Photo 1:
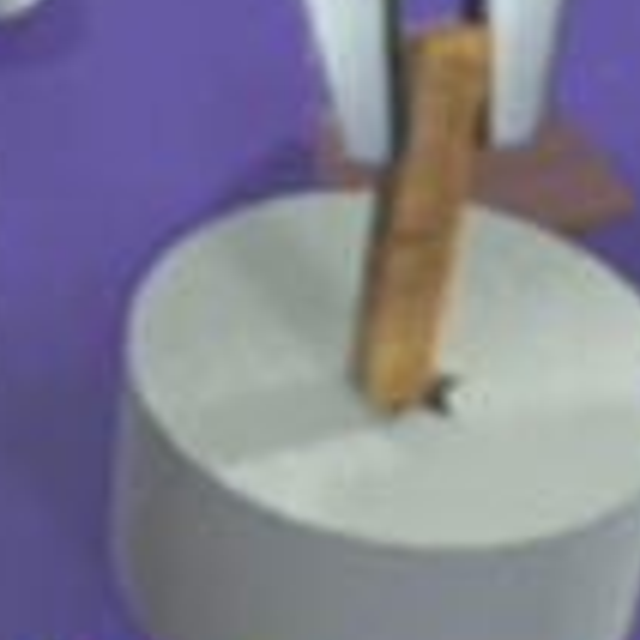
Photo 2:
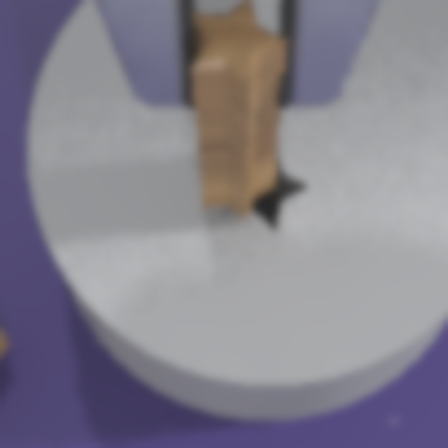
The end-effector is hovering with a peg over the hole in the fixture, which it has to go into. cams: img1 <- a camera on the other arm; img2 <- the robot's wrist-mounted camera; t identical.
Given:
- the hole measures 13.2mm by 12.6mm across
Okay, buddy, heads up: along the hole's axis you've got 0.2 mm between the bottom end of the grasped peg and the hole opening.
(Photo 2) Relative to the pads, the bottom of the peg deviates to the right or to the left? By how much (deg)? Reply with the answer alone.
0°
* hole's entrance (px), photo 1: (415, 386)
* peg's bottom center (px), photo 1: (388, 391)
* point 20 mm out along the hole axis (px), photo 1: (438, 254)
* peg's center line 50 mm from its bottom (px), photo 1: (448, 37)
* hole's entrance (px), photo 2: (260, 186)
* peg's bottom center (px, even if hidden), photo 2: (235, 187)
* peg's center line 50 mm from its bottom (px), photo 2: (234, 40)
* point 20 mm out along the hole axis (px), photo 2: (263, 137)
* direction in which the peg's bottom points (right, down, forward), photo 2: [0.00, 0.15, 0.99]
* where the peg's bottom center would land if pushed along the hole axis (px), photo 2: (235, 187)
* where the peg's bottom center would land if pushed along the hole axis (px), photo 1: (388, 392)
